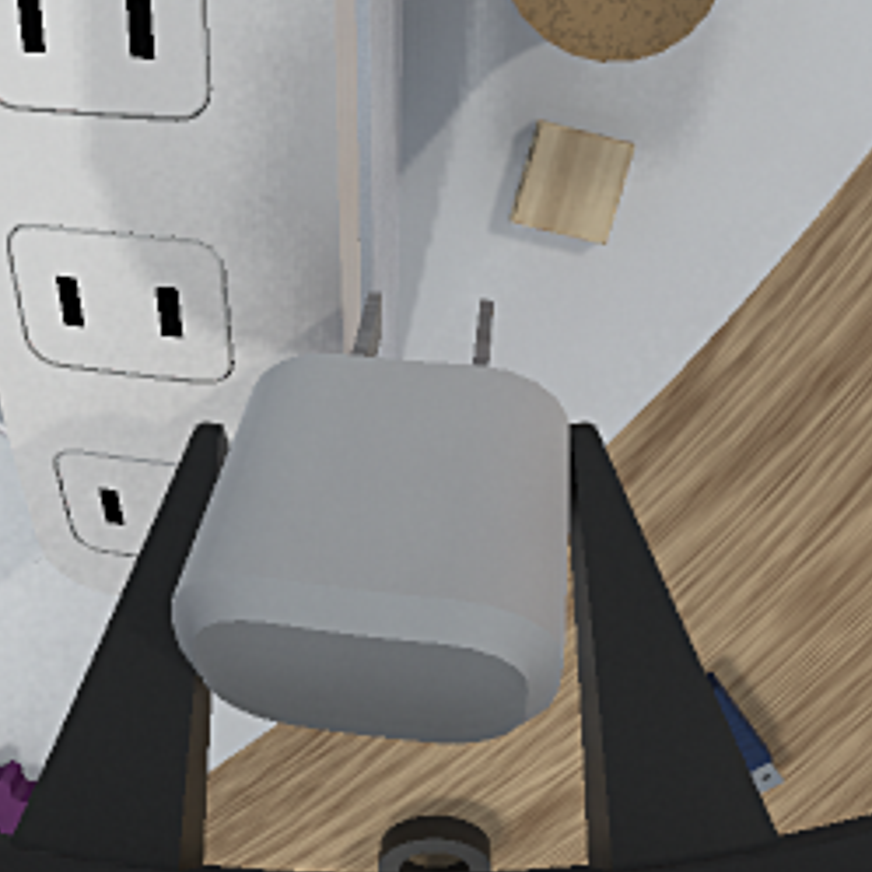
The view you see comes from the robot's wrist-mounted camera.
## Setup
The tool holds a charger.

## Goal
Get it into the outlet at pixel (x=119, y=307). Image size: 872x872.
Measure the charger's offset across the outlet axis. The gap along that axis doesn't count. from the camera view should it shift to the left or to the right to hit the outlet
to the left
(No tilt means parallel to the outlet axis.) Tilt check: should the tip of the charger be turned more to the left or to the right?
left
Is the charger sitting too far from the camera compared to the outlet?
No
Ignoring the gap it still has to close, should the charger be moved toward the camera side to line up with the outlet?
No
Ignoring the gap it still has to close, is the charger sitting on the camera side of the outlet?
Yes
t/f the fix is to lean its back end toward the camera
true
